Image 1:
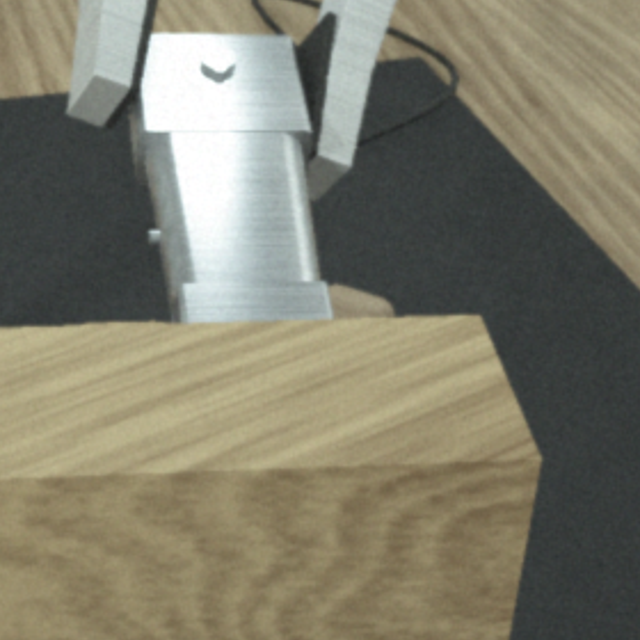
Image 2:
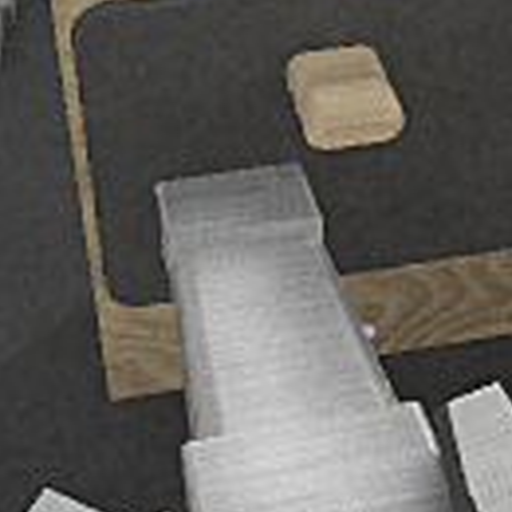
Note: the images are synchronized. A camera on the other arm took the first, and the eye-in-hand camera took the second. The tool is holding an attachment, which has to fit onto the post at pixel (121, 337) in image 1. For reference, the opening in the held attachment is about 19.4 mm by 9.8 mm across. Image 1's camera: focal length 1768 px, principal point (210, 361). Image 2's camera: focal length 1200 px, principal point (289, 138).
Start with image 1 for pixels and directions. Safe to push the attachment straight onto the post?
No. Tilt the attachment's back end 2.2 deg left and 10.4 deg to the far side, pivoting on its leading end. Move the attachment 21.3 mm left and 16.7 mm to the near side. Then slide it straight on.
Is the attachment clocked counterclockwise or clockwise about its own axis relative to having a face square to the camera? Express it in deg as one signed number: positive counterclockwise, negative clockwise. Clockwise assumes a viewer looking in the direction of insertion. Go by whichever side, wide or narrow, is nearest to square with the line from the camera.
+11.3
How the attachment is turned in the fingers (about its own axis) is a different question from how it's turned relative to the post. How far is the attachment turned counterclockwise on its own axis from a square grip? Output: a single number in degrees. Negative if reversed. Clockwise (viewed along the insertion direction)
-20.5
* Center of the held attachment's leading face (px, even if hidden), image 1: (260, 390)
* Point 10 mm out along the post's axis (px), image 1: (117, 304)
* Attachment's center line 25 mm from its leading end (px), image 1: (244, 290)
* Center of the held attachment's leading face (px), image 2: (231, 210)
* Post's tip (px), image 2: (358, 134)
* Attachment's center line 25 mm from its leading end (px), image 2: (256, 292)
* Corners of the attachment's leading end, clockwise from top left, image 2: (154, 182), (300, 160), (304, 236), (164, 258)
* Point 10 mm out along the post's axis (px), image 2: (372, 171)
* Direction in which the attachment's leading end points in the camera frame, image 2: [-0.20, -0.50, 0.84]
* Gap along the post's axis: 1.7 mm
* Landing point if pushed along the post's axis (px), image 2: (230, 203)
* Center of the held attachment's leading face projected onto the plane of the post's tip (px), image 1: (261, 396)
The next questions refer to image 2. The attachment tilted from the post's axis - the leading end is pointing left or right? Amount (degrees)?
2.2 deg left
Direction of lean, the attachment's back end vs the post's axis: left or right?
Right
